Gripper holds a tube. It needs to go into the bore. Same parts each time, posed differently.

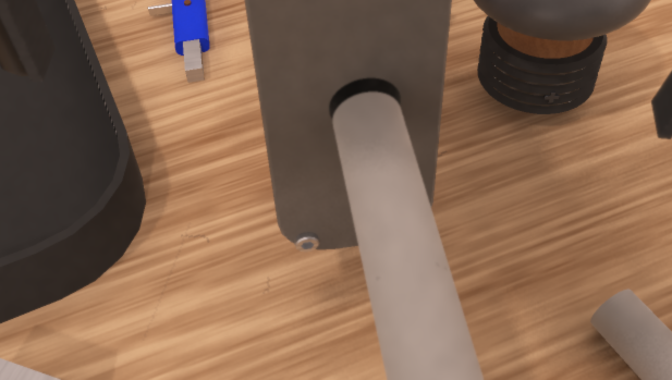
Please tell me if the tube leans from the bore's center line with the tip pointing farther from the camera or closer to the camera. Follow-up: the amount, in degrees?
0°
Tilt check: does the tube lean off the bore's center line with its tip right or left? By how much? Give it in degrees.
0°
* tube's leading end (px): x=366, y=117
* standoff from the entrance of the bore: 3.2 mm

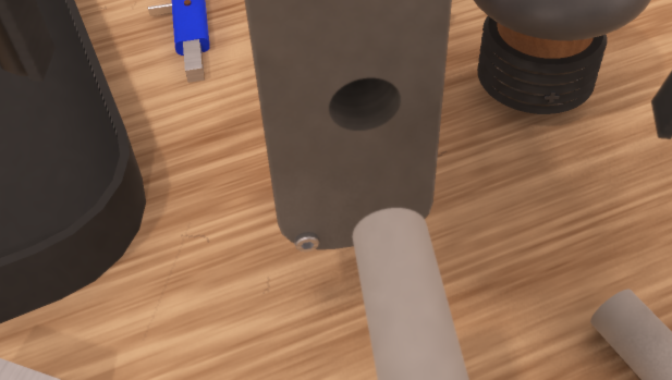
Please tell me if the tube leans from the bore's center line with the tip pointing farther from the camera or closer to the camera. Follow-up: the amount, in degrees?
farther, 3°
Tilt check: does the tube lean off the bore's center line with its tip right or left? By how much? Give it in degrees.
right, 1°
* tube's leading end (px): x=389, y=232
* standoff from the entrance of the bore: 23.4 mm

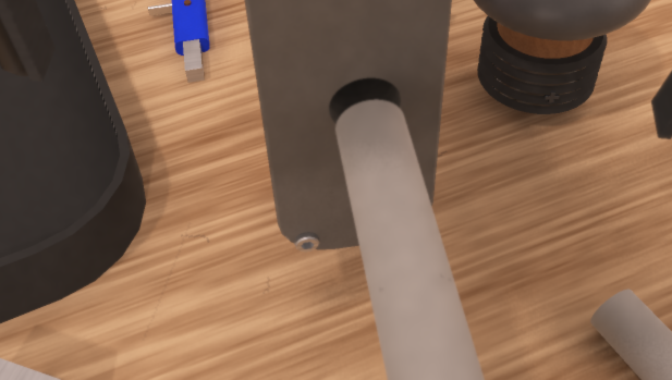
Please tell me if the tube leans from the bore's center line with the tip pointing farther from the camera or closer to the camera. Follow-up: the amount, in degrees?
0°
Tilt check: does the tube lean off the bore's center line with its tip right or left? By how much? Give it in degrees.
0°
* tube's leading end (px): x=370, y=125
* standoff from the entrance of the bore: 5.1 mm

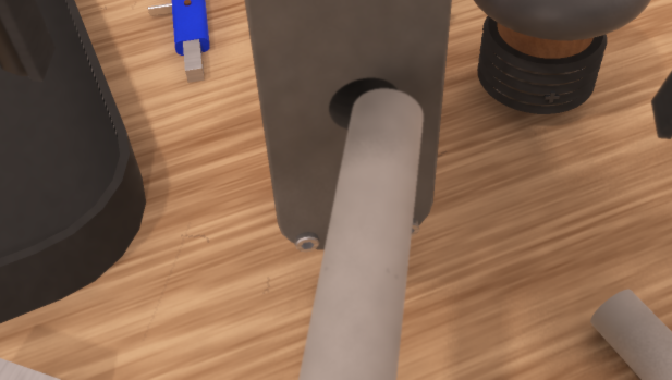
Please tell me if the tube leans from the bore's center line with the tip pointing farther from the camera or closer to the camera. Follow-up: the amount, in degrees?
farther, 5°
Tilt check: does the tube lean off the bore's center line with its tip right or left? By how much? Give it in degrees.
right, 17°
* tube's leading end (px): x=387, y=115
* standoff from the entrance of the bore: 5.5 mm

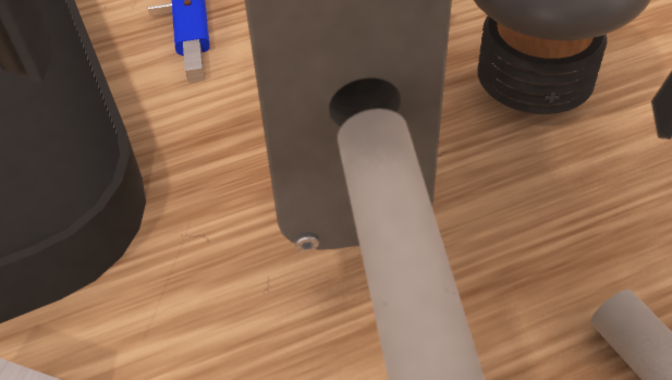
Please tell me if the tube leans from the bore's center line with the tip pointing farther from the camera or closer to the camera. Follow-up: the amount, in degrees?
0°
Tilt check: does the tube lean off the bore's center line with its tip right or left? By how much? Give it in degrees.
0°
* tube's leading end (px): x=372, y=134
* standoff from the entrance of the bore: 7.1 mm

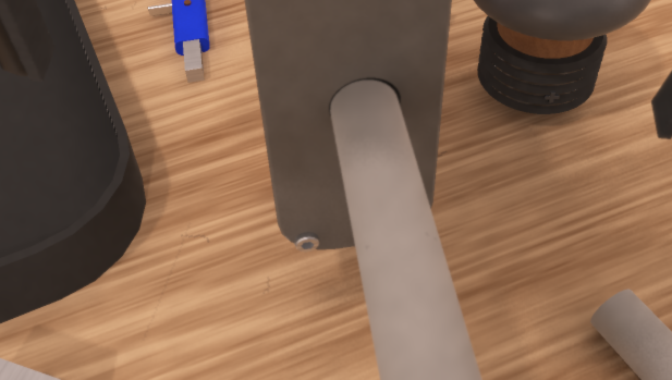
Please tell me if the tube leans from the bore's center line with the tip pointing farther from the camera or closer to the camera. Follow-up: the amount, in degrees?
farther, 5°
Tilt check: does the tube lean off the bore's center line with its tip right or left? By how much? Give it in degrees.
0°
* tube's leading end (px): x=364, y=107
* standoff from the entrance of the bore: 0.7 mm

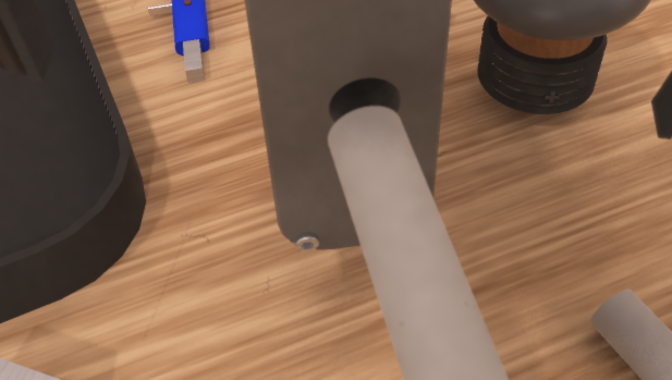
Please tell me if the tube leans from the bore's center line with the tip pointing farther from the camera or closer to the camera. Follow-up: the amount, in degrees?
closer, 4°
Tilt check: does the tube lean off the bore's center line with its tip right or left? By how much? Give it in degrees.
left, 5°
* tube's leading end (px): x=364, y=132
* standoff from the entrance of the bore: 12.5 mm

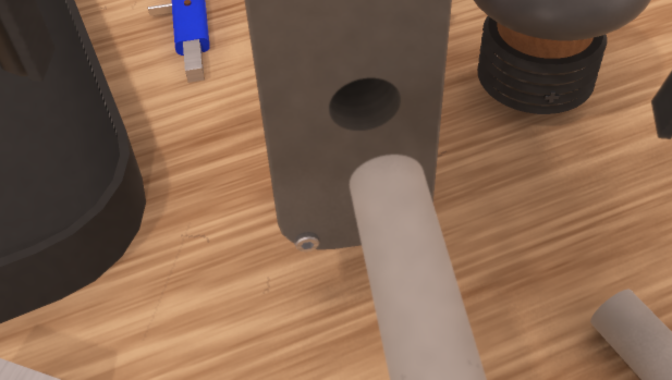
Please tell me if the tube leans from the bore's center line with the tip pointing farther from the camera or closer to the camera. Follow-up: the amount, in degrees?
0°
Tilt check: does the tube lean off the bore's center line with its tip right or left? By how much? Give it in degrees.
0°
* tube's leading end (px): x=386, y=179
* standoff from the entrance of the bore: 17.4 mm
